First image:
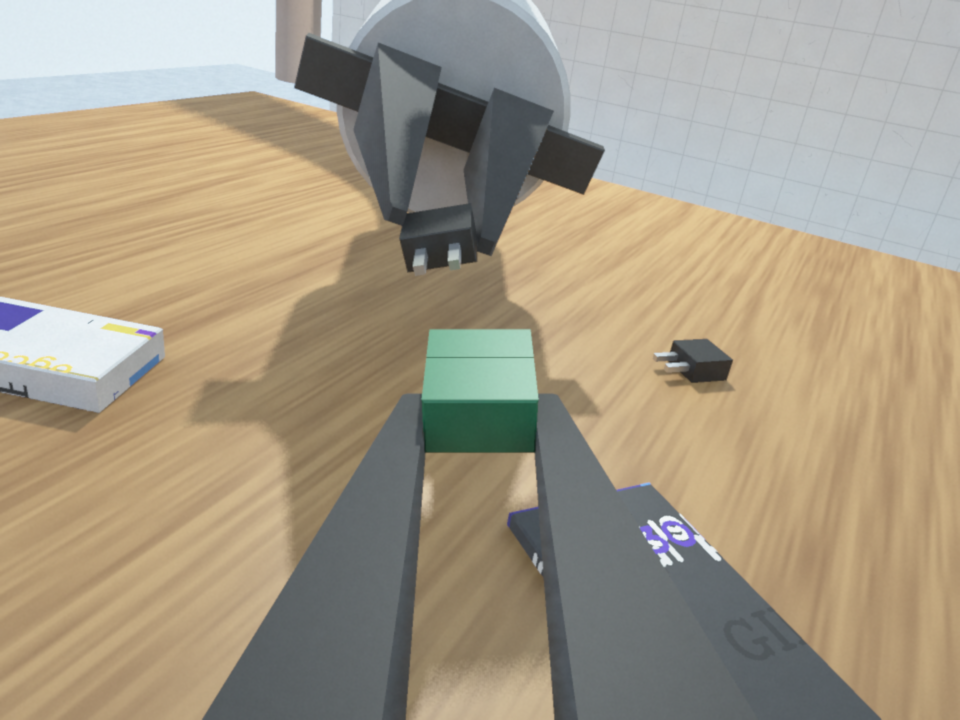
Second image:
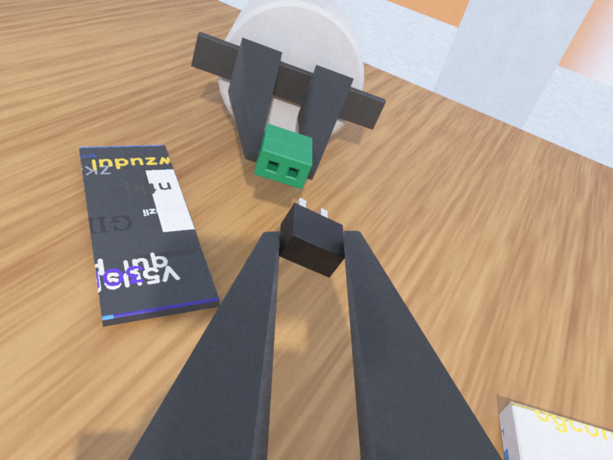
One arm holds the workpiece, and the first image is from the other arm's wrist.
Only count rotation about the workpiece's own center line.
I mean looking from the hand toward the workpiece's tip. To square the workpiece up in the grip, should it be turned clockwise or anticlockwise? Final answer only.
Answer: Anticlockwise

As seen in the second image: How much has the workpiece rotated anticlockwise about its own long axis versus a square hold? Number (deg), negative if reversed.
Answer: -29.9

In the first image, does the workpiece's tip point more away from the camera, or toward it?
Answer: Toward
